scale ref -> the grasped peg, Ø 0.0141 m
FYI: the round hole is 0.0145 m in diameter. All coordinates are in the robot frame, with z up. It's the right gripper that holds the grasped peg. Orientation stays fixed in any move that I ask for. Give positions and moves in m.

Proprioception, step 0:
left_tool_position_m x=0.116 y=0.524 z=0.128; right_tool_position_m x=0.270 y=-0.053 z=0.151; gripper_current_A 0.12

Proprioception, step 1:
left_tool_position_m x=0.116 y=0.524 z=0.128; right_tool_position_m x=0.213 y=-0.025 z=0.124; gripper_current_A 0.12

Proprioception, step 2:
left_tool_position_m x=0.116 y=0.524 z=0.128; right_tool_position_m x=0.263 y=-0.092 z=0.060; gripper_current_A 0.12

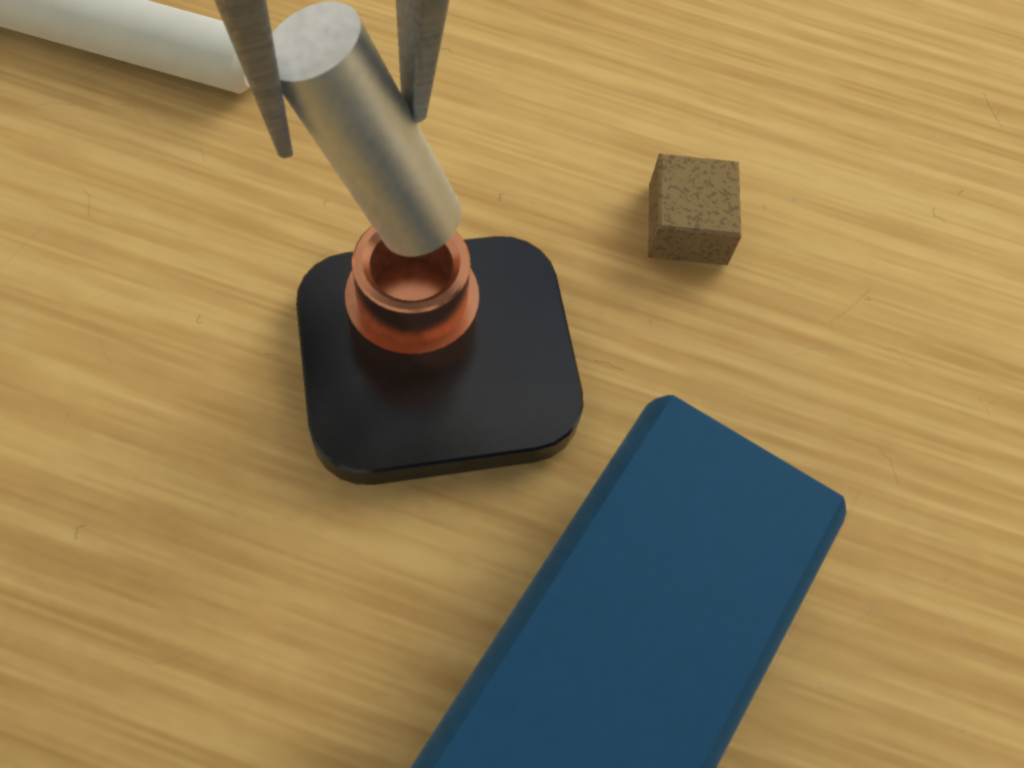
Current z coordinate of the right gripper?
0.060 m
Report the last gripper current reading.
0.12 A
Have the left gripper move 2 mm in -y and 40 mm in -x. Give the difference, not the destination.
x=-0.040 y=-0.002 z=0.000
